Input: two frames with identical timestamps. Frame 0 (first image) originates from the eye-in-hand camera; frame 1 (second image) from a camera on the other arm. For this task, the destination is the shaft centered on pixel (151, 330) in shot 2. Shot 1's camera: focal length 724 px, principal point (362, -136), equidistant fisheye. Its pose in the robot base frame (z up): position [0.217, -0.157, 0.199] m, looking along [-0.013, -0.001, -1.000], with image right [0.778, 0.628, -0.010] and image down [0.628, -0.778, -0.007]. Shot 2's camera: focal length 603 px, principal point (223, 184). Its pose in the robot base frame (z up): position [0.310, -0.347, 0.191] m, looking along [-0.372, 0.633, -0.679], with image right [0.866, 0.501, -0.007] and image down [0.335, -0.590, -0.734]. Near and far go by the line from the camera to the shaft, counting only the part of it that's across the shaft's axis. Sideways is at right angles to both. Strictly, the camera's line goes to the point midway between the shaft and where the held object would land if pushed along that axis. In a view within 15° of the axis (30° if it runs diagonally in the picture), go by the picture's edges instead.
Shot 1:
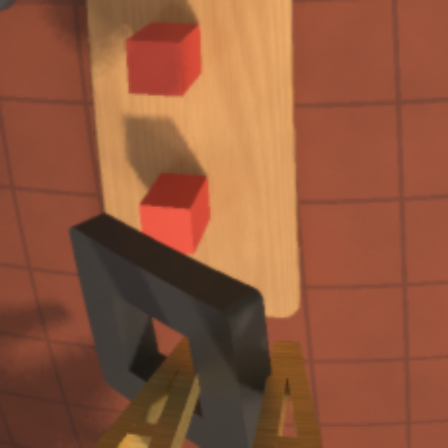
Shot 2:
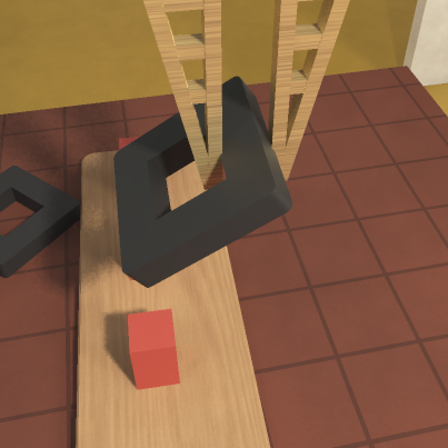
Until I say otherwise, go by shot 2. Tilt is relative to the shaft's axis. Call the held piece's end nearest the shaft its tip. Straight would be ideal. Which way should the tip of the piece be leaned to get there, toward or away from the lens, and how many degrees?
Toward the lens, 5°
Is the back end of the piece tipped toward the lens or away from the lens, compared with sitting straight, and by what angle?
Toward the lens, 5°
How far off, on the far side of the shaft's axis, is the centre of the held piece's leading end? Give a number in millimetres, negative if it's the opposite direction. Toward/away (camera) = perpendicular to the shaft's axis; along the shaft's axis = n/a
5.9
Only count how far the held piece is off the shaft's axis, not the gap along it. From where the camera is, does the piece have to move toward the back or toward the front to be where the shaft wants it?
front
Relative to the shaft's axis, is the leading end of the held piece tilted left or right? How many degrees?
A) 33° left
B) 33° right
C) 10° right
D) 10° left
B
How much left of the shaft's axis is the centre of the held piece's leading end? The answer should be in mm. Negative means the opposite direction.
-18.7
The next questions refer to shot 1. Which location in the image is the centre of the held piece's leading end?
(187, 335)
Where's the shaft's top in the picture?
(166, 230)
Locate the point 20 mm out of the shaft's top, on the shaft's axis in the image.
(145, 266)
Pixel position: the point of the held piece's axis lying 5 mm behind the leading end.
(169, 347)
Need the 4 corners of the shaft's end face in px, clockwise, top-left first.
(138, 204), (190, 209), (194, 254), (143, 249)
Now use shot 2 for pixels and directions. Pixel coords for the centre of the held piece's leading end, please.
(203, 186)
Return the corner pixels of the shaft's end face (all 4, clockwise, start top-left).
(127, 314), (171, 308), (175, 346), (129, 353)
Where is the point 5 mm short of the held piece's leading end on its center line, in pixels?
(192, 177)
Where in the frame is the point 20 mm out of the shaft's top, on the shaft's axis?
(145, 290)
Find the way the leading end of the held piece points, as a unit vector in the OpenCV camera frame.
[0.53, 0.51, 0.67]
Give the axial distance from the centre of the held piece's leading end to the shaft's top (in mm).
53.5 mm
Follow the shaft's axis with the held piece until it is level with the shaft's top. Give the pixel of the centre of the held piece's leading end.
(208, 307)
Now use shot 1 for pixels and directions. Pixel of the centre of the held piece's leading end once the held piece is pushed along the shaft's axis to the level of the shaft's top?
(234, 217)
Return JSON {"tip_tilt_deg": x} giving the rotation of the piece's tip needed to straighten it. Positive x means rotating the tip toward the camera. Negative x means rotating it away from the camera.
{"tip_tilt_deg": -19}
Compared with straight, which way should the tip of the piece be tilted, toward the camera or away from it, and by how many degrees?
Away from the camera, 19°
